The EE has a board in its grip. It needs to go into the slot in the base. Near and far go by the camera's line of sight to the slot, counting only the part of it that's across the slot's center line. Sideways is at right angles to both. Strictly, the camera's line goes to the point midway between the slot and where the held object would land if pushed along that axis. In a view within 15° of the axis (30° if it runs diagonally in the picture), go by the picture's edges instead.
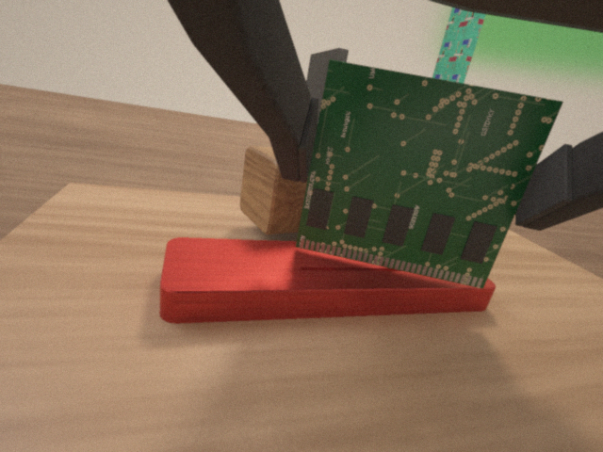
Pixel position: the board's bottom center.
[387, 266]

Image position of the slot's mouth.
[390, 269]

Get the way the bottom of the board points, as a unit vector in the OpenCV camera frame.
[-0.17, 0.91, 0.37]

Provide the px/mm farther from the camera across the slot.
1.1

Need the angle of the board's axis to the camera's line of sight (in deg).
65

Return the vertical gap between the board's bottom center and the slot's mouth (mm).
1

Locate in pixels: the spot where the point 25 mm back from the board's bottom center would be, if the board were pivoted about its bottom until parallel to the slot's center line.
[405, 204]

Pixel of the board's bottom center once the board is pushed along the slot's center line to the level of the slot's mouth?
[386, 269]

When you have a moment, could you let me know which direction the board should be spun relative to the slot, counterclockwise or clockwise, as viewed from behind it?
Counterclockwise

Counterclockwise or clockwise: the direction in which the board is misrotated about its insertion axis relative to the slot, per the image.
clockwise

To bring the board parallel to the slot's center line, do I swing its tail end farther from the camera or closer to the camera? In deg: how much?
0 degrees
